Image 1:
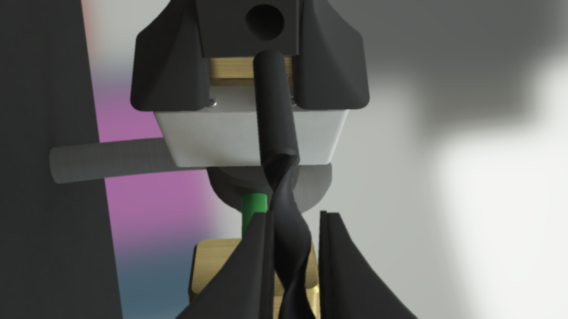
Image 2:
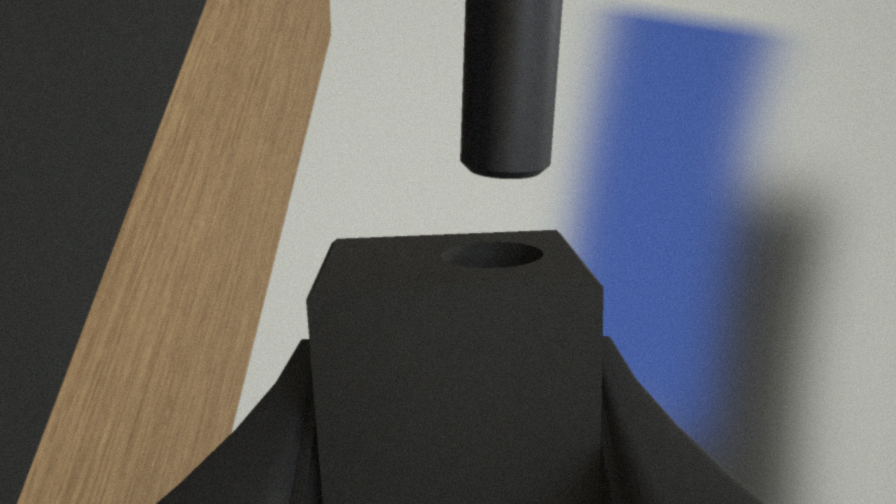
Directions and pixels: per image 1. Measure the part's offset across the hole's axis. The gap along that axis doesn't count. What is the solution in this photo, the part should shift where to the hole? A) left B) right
A

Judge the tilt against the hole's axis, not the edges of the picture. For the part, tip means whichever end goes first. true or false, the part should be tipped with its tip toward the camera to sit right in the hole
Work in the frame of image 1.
false

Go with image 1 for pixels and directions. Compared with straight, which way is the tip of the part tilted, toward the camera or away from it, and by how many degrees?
Toward the camera, 5.3°

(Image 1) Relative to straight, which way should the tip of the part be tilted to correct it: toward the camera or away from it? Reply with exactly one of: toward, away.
away

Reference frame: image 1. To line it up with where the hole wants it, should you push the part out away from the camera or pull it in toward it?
Pull in

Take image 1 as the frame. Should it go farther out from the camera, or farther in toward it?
Farther in toward the camera, 6.3 mm.

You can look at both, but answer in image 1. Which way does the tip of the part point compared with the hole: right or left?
Left

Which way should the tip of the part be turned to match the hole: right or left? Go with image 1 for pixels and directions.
Right

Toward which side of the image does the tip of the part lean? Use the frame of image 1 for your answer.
Left
